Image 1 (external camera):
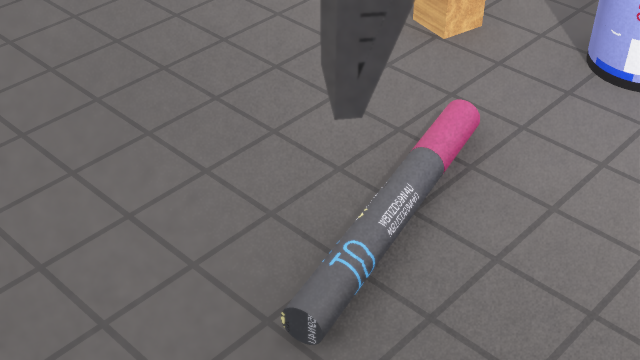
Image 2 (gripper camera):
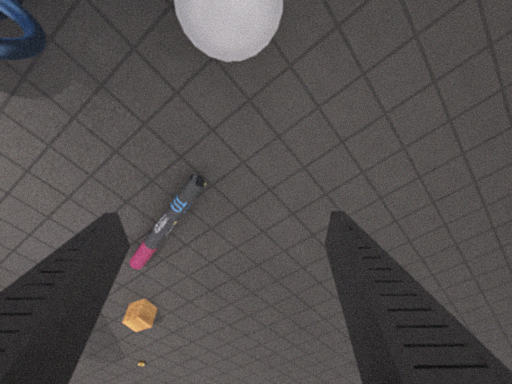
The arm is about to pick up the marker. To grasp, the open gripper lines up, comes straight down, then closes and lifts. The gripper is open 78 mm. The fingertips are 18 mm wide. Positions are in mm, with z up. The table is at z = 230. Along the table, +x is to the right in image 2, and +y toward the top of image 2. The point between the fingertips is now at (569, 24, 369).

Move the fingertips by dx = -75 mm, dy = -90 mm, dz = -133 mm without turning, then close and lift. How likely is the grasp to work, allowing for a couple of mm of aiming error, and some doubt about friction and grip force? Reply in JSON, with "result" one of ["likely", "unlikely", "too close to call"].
{"result": "likely"}

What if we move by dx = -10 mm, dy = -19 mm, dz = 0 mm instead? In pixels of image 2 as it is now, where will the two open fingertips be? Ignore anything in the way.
(112, 263) and (296, 261)

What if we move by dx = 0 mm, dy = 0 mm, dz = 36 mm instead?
(74, 320) and (357, 316)

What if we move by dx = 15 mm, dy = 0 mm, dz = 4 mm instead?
(161, 237) and (370, 235)

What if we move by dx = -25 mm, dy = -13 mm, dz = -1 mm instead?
(72, 251) and (261, 250)

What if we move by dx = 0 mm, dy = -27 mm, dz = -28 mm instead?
(159, 230) and (307, 229)

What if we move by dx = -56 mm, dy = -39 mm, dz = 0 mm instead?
(26, 292) and (195, 290)

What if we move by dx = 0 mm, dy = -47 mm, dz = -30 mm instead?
(167, 253) and (303, 252)
